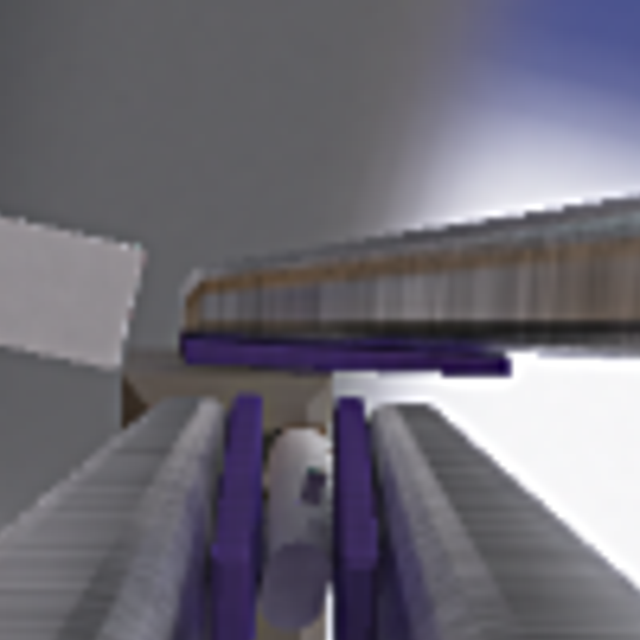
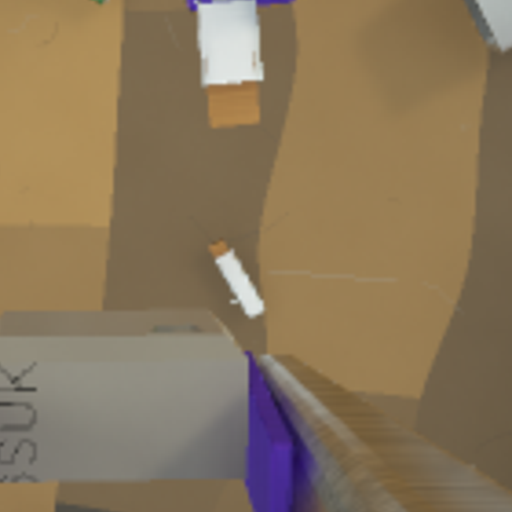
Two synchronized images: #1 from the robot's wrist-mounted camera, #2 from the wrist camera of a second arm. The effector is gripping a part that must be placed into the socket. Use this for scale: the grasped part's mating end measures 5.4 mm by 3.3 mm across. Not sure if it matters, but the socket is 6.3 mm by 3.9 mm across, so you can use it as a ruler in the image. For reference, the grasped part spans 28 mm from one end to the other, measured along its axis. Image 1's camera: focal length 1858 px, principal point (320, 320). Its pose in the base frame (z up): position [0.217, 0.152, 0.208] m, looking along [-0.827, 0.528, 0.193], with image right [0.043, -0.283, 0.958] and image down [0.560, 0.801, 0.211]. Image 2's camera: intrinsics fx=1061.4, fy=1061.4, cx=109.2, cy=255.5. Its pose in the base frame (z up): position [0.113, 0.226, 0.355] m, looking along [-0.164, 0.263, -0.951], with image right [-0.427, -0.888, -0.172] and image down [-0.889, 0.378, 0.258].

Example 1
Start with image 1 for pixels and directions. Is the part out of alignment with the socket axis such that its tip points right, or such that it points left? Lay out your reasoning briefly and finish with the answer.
Tip at (297, 450)
20 mm back along its center line: (296, 542)
If it were straight, that would be at (306, 516)
The difference has a component of 10.4 px left
At about 14.58 px/mm, that's 10.4 / 14.58 = 0.7 mm
Its back end leans asin(0.7 / 20) = 2° that way, so its tip points right
=> Right
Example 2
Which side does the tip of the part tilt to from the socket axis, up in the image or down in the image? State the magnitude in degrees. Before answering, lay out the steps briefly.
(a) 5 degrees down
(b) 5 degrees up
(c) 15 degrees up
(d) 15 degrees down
Tip at (297, 450)
20 mm back along its center line: (296, 542)
If it were straight, that would be at (306, 516)
The difference has a component of 26.2 px down in the image
At about 14.15 px/mm, that's 26.2 / 14.15 = 1.9 mm
Its back end leans asin(1.9 / 20) = 5° that way, so its tip points up in the image
=> b
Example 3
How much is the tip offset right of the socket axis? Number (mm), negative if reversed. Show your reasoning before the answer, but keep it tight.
Tip at (297, 450), socket at (265, 460)
Gap along the axis ≈ 23.3 mm
Pushed straight in, it lands at (290, 393)
Its miss has a component of 24.7 px right
Scale that way ≈ 10.9 px/mm
Offset = 24.7 / 10.9 = 2.3 mm
=> 2.3
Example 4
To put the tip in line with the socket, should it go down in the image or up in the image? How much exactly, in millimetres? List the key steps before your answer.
Tip at (297, 450), socket at (265, 460)
Gap along the axis ≈ 23.3 mm
Pushed straight in, it lands at (290, 393)
Its miss has a component of 66.7 px up in the image
Scale that way ≈ 10.67 px/mm
Offset = 66.7 / 10.67 = 6.3 mm
=> Down, 6.3 mm
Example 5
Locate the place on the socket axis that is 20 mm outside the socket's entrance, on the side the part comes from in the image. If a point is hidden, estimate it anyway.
(268, 516)
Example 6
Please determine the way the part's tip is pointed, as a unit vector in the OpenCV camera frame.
[-0.01, -0.25, 0.97]
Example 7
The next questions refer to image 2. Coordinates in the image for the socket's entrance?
(176, 328)
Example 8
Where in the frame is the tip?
(236, 125)
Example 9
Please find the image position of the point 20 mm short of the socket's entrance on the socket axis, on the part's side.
(177, 154)
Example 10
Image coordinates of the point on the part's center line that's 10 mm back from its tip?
(228, 33)
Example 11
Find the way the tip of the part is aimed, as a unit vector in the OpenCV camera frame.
[0.10, 0.99, 0.11]
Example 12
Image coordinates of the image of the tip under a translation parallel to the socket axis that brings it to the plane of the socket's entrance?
(233, 331)
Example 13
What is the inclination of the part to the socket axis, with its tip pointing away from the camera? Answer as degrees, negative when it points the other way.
-1
